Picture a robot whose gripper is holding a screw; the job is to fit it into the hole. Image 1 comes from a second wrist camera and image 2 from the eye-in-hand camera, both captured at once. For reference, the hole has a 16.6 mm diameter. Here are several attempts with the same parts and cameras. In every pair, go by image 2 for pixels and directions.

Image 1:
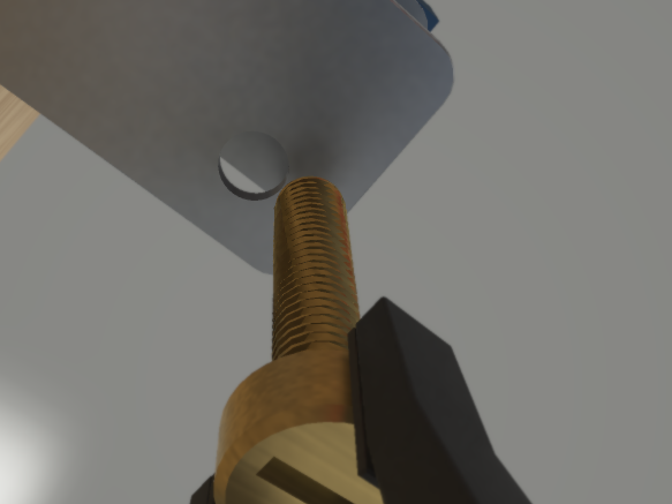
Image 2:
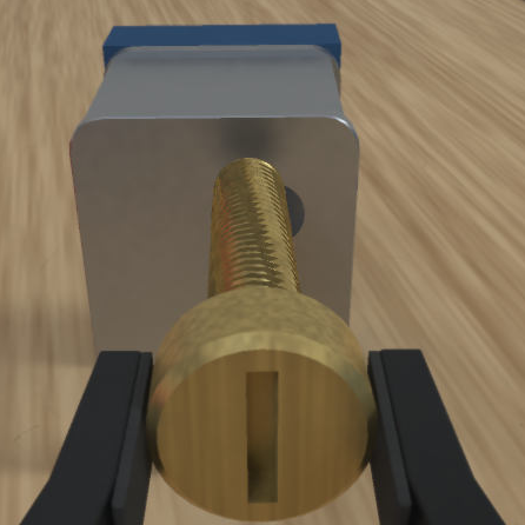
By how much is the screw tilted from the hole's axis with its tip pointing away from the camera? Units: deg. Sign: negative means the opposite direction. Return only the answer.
3
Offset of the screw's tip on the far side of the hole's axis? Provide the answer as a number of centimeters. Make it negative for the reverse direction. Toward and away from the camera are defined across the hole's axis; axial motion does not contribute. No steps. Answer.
-1.29
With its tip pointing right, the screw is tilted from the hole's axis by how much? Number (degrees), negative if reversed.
-2
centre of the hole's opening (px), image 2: (270, 214)
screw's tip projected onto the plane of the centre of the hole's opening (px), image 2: (249, 164)
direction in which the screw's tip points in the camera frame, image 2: [-0.02, -0.50, 0.87]

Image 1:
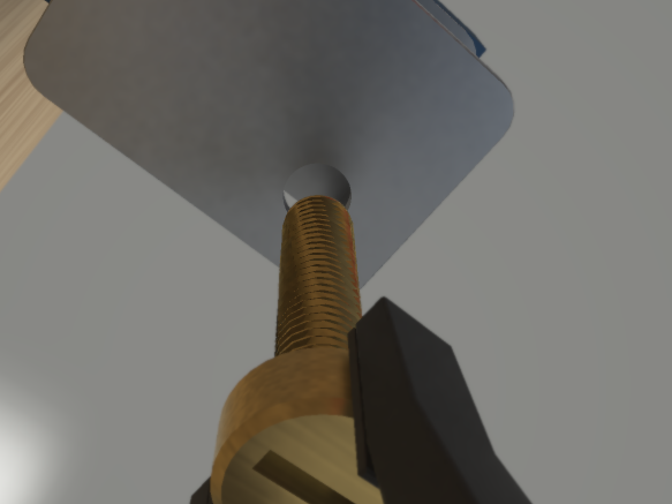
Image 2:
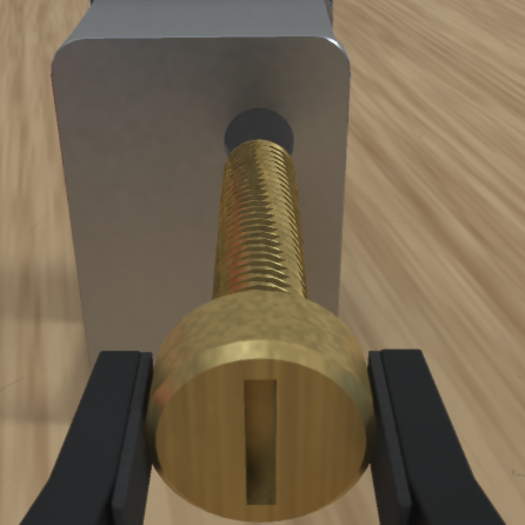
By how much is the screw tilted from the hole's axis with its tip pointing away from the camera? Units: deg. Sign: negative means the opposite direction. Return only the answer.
0
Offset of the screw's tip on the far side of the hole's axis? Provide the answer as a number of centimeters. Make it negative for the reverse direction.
0.00
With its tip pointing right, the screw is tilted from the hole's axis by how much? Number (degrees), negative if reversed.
0
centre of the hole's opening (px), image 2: (259, 142)
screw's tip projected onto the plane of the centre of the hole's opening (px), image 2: (259, 142)
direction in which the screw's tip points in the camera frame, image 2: [0.01, -0.54, 0.84]

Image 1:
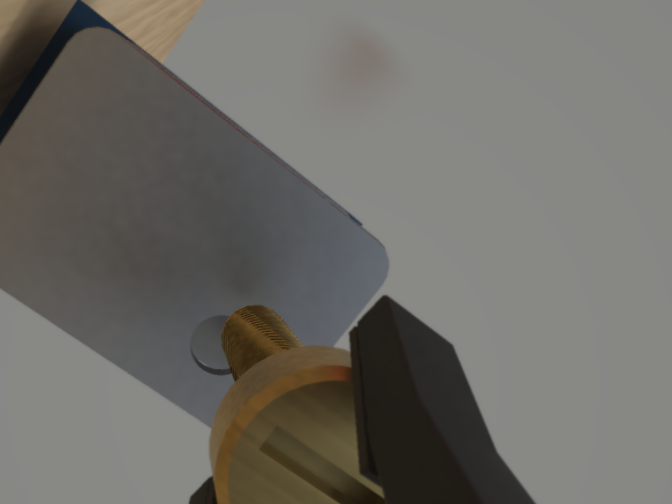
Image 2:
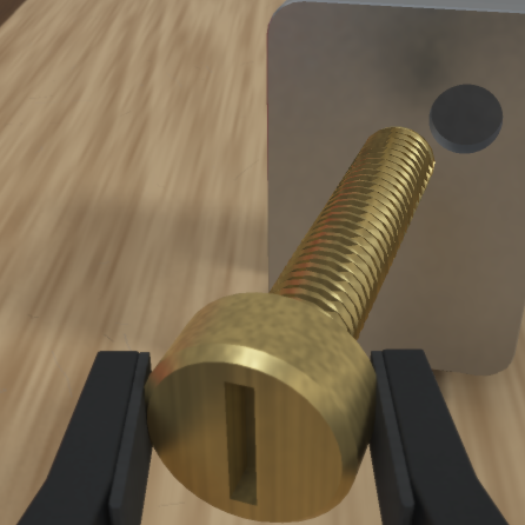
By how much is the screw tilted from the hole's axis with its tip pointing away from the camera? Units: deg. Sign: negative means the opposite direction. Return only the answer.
-1
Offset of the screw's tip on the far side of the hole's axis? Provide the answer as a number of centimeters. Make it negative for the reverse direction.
0.17
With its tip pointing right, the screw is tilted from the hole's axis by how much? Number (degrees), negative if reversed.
5
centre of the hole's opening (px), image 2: (465, 119)
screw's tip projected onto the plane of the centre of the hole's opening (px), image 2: (412, 115)
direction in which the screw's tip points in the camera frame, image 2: [0.35, -0.56, 0.75]

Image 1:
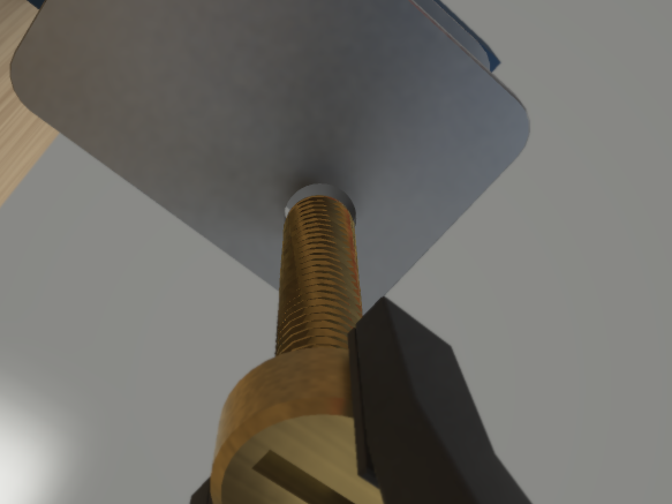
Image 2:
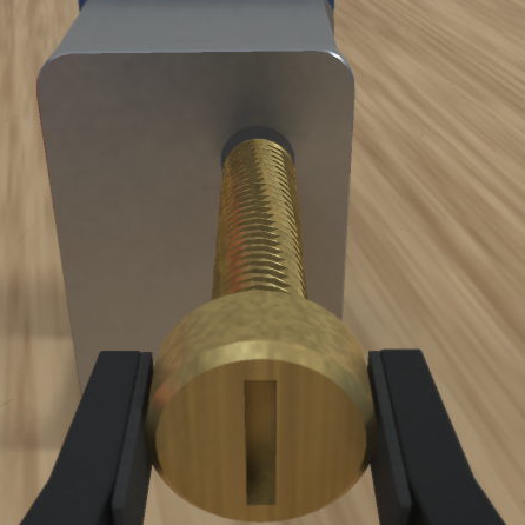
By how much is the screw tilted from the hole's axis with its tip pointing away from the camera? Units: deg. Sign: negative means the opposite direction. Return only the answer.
1
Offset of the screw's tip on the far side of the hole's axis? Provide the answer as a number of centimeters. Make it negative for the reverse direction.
0.02
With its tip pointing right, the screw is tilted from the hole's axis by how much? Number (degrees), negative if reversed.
0
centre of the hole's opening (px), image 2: (257, 161)
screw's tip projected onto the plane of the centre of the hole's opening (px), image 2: (258, 162)
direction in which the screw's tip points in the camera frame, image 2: [0.01, -0.55, 0.84]

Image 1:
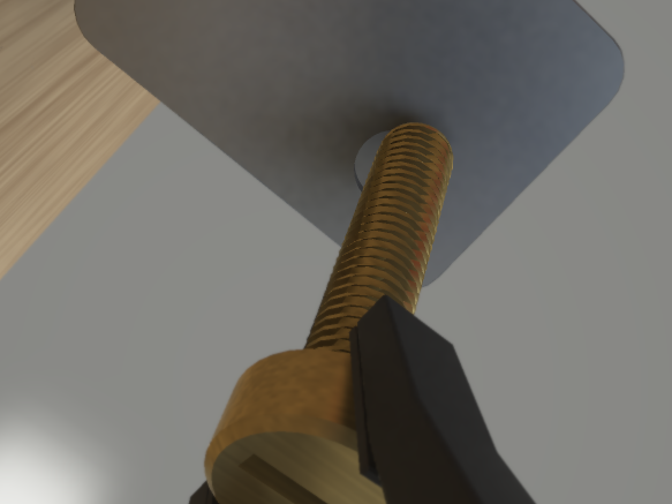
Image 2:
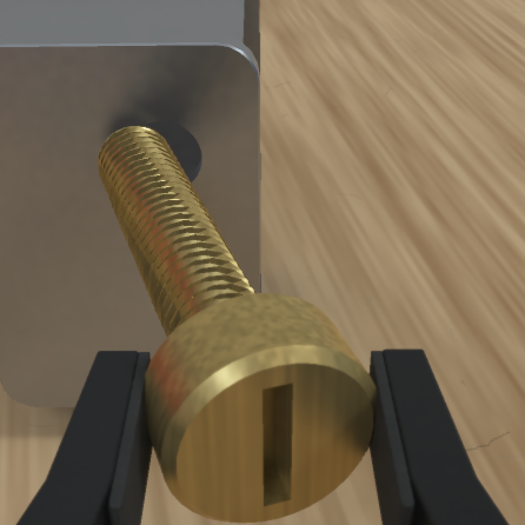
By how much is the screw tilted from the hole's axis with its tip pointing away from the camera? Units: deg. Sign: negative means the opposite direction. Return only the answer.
6
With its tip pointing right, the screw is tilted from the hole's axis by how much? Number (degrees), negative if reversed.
-17
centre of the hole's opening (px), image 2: (163, 157)
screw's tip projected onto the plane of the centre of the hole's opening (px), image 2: (135, 152)
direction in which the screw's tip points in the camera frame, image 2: [-0.30, -0.57, 0.77]

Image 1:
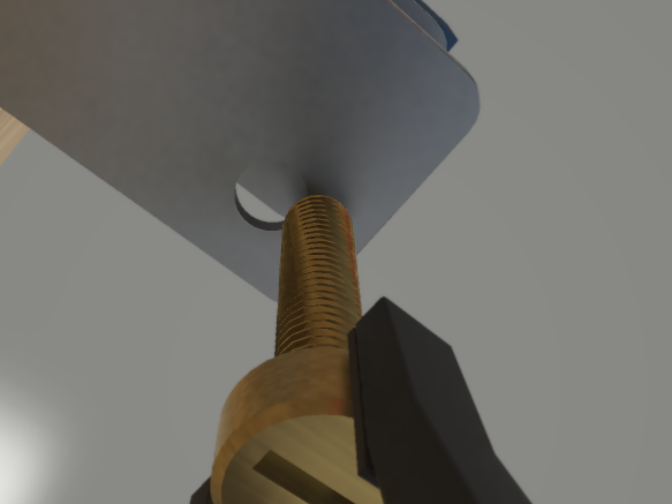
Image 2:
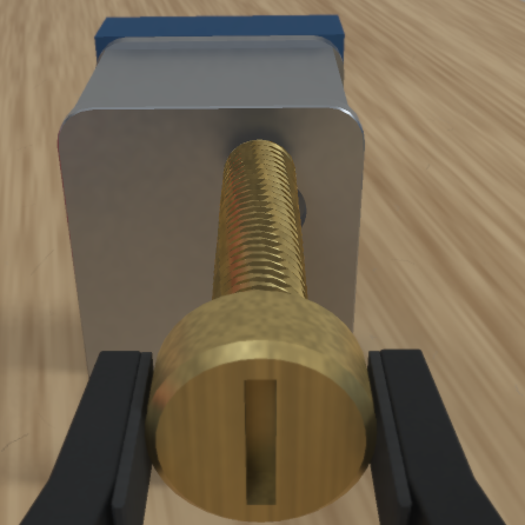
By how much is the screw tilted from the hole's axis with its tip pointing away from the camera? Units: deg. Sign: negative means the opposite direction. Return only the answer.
0
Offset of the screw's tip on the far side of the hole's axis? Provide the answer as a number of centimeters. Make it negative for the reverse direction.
-1.15
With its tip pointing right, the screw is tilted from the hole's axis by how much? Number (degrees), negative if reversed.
0
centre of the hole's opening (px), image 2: (270, 211)
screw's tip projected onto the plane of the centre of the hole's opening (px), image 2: (259, 164)
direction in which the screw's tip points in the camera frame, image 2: [0.01, -0.54, 0.84]
